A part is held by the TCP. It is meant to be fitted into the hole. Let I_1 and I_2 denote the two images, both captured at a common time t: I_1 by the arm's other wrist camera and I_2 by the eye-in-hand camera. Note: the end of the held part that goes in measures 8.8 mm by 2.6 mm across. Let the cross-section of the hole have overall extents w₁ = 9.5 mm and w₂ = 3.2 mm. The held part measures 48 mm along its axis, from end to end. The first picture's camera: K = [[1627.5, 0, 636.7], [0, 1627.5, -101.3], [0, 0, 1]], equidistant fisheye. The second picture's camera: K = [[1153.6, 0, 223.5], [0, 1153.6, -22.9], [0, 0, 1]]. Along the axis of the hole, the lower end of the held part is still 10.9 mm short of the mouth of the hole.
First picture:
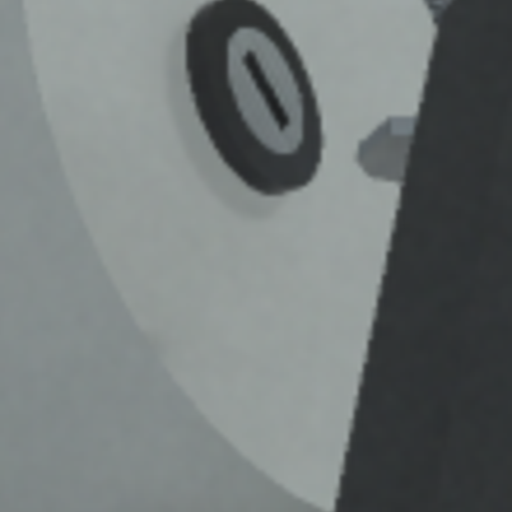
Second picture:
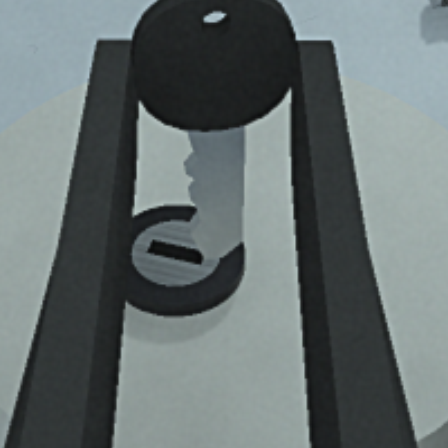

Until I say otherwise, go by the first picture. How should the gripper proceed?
Twist the part 25° clockwise, as seen from its tail end. Move the part 11 mm up in the image and 6 mm away from the camera. Then guide it straight in.

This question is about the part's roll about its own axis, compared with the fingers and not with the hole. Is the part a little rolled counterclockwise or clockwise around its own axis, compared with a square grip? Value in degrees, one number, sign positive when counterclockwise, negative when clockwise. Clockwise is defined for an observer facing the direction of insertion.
8
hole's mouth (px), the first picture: (266,90)
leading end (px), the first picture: (363,160)
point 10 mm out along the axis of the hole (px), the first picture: (341,60)
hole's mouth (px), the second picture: (176,252)
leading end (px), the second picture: (212,252)
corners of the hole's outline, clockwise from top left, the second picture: (152,239), (206,251), (200,265), (146,253)
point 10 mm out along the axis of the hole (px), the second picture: (175,207)
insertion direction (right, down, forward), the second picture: [-0.01, 0.85, 0.53]
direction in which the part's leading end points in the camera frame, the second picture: [-0.01, 0.85, 0.53]
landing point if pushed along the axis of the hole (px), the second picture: (212,302)
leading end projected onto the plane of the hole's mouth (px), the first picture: (278,192)

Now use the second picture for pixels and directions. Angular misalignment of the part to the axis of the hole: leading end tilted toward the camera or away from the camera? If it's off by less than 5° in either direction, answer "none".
none
